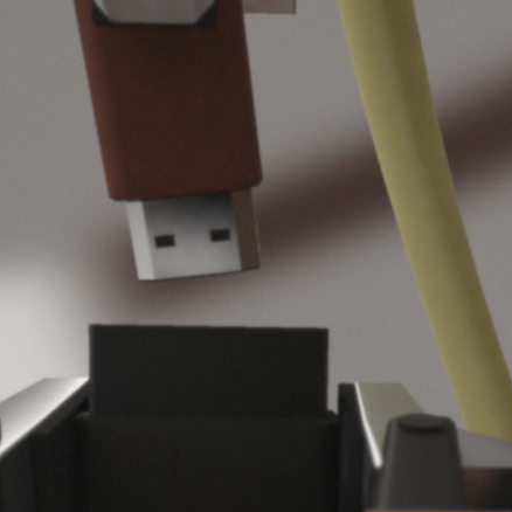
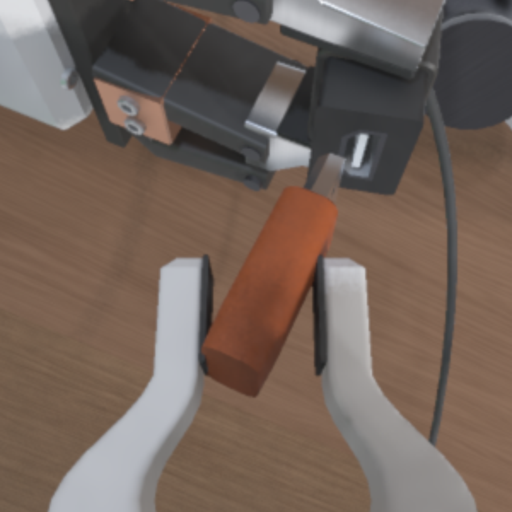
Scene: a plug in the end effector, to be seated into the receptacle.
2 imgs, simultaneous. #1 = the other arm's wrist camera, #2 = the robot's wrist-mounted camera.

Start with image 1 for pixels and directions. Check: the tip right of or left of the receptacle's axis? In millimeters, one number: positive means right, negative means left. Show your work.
Tip at (200, 274), receptacle at (217, 329)
Gap along the axis ≈ 6.1 mm
Pushed straight in, it lands at (200, 327)
Its miss has a component of 17.1 px left
Scale that way ≈ 8.51 px/mm
Offset = 17.1 / 8.51 = 2.0 mm
Final answer: -2.0

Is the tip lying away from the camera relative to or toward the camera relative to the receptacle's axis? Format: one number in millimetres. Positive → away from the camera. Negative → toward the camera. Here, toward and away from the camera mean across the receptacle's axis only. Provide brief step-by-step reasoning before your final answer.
Image 1: tip at (200, 274), receptacle at (217, 329)
Image 2: tip at (328, 177), receptacle at (359, 155)
Let g be the gap along the axis, d the offset away from image 1's camera, and s the offset to the right in image 1
s ≈ -2.0 mm
In image 1 it looks 6.3 mm out along the axis: 1.0 g - 0.05 d = 6.3
In image 2 it looks -4.7 mm across the axis (right is positive): 1.0 d + 0.07 s = -4.7
Solving: g = 6.1 mm, d = -4.6 mm
Final answer: -4.6

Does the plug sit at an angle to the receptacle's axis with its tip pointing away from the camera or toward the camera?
away

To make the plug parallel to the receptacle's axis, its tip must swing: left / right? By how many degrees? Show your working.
Tip at (200, 274)
20 mm back along its center line: (172, 86)
If it were straight, that would be at (201, 96)
The difference has a component of 27.7 px left
At about 9.22 px/mm, that's 27.7 / 9.22 = 3.0 mm
Its back end leans asin(3.0 / 20) = 9° that way, so its tip points right
Final answer: 9° left

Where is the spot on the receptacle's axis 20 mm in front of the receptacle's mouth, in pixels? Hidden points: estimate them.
(218, 162)

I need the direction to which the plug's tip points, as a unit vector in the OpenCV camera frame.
[0.10, 0.94, 0.32]

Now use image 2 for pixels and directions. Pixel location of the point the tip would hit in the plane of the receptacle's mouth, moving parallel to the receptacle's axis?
(333, 147)
